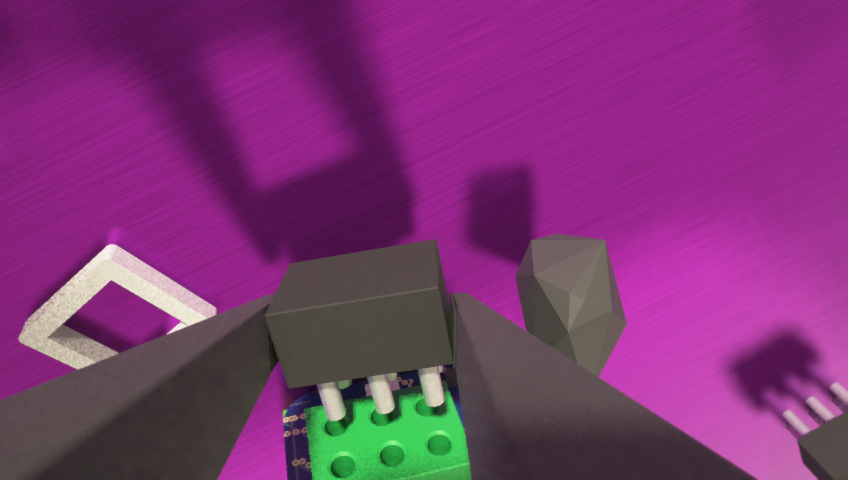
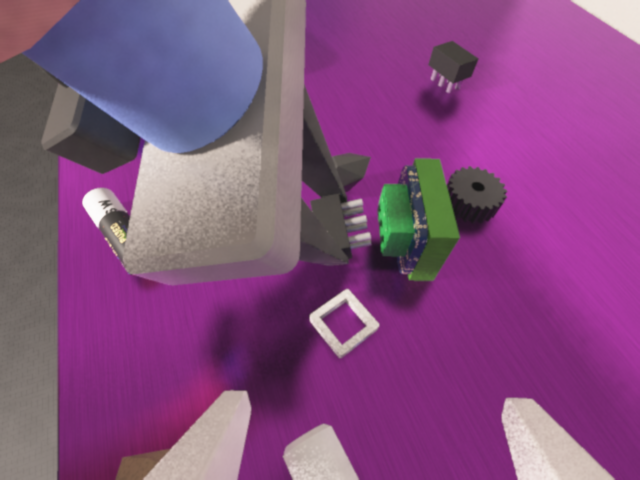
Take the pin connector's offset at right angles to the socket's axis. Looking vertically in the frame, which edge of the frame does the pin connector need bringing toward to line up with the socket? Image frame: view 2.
The top edge

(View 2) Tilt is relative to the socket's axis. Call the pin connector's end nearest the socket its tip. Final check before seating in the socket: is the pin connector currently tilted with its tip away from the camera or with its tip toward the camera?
It is tilted with its tip 6° toward the camera.

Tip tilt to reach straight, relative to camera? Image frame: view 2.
6° away from the camera.

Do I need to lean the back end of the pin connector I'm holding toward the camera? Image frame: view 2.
Yes.

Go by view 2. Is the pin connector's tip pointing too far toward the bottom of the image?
No

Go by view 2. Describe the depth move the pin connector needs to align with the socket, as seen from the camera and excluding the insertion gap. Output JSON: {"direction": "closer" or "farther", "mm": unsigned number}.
{"direction": "closer", "mm": 4.6}
